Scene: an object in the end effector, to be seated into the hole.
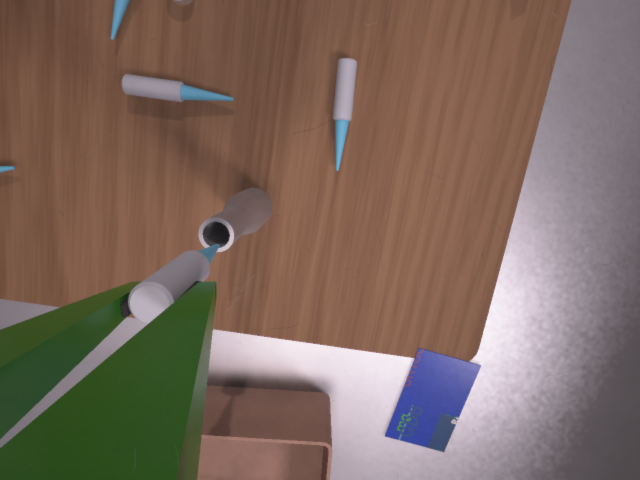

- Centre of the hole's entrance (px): (216, 235)
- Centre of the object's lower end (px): (217, 245)
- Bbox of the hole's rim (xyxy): [202, 221, 229, 248]
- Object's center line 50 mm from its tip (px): (179, 278)
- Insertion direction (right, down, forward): [0.00, -0.21, 0.98]
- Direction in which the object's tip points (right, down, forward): [0.00, -0.21, 0.98]
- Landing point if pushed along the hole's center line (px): (218, 245)
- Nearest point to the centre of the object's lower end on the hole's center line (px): (215, 235)
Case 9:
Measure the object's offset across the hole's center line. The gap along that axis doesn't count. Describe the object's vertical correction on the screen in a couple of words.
Move it up
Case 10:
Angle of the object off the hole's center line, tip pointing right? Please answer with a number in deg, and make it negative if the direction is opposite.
0
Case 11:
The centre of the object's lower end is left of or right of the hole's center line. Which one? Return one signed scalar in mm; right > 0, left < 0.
1
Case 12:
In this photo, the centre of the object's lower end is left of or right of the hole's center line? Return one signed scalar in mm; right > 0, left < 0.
1
